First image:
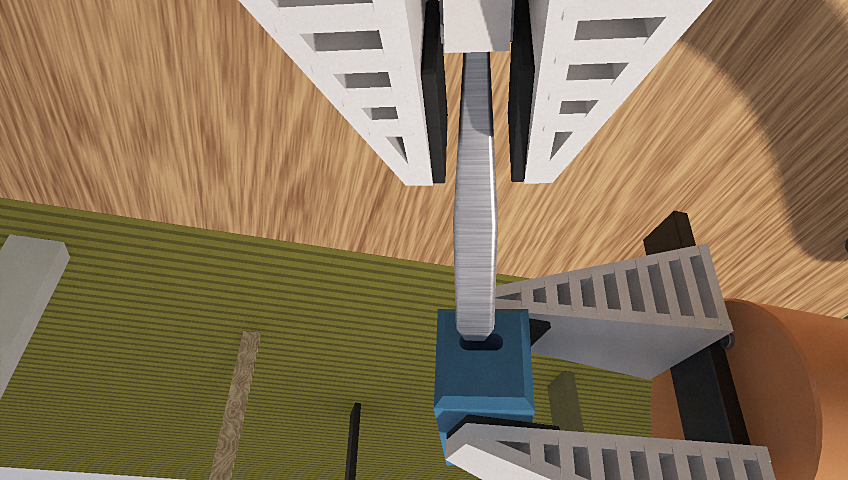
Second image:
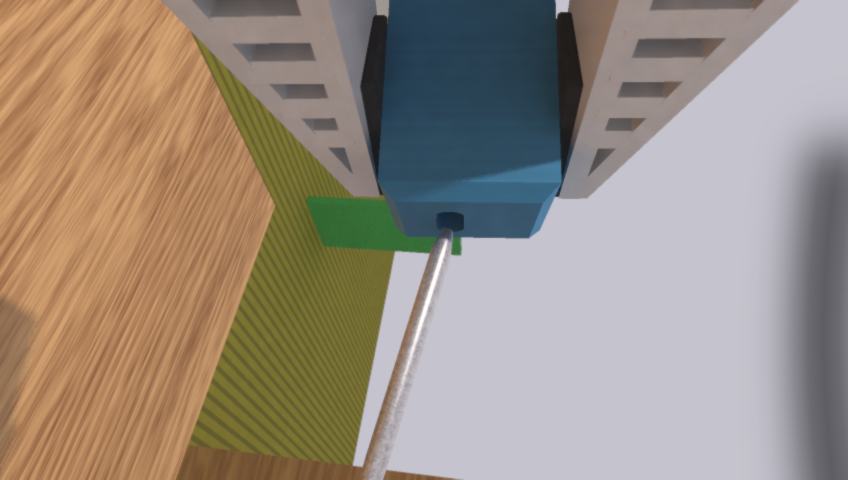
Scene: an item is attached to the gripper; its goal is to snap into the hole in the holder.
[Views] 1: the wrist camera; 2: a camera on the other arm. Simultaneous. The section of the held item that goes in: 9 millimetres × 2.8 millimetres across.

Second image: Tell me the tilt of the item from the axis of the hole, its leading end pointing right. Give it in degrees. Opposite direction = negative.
15

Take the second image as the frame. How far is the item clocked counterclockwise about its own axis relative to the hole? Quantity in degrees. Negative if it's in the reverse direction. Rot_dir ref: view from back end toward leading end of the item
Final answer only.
0

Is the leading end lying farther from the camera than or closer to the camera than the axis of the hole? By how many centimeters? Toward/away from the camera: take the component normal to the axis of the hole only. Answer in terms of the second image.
Farther, 0.2 cm

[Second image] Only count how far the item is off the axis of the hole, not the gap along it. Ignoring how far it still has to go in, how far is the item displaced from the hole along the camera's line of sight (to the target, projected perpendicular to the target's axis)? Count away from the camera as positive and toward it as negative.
+2 mm

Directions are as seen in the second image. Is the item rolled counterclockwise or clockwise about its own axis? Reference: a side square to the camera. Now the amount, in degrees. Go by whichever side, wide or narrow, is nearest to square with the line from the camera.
Counterclockwise, 7 deg
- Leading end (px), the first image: (474, 338)
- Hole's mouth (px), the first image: (481, 341)
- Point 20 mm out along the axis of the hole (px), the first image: (480, 302)
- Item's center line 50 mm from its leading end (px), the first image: (475, 161)
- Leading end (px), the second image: (447, 233)
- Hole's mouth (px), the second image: (450, 222)
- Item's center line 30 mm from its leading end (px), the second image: (390, 417)
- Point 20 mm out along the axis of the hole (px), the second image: (446, 348)
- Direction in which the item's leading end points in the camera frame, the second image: [0.30, -0.92, 0.25]
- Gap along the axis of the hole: 0.1 cm
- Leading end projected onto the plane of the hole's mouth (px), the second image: (448, 225)
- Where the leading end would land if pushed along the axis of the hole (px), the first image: (474, 340)
